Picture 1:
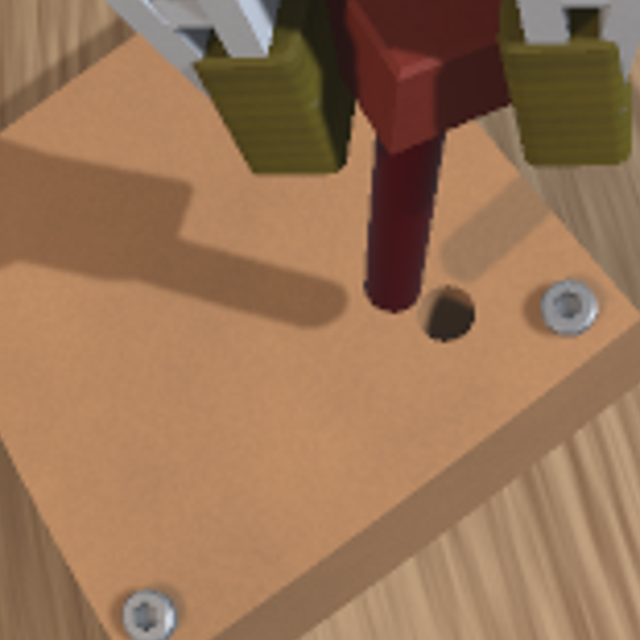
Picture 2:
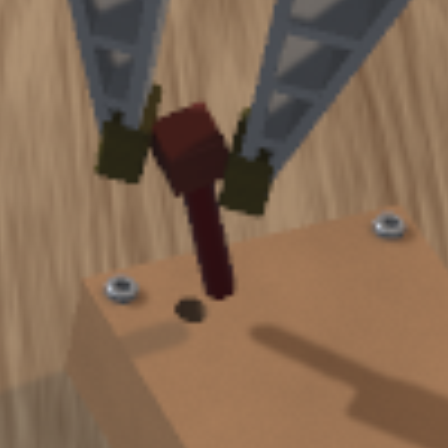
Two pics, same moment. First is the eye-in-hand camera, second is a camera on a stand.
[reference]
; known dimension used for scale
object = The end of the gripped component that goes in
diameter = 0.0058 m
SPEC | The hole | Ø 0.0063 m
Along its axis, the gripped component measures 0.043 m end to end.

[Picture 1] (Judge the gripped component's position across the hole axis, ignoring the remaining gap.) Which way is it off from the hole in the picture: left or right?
Left

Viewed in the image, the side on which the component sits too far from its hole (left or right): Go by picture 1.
Left

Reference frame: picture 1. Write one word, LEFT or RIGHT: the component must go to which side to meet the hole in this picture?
RIGHT

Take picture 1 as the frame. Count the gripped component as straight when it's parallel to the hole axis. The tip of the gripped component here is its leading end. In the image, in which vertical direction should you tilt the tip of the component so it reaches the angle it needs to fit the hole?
Up

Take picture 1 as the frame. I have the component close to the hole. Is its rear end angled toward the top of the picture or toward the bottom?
Top

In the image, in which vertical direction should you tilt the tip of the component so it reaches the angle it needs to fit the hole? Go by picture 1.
Up

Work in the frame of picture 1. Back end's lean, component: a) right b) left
a

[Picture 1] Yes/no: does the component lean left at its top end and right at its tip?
no

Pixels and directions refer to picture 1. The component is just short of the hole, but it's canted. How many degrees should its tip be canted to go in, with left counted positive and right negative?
-15°
